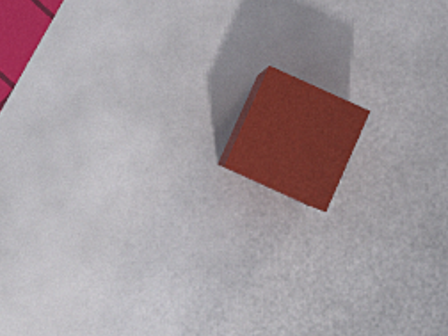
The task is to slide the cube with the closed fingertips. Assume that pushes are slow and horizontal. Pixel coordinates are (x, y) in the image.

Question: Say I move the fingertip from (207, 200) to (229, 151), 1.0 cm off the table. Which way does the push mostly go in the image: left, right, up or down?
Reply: up

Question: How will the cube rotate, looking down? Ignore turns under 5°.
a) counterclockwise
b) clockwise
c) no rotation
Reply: b
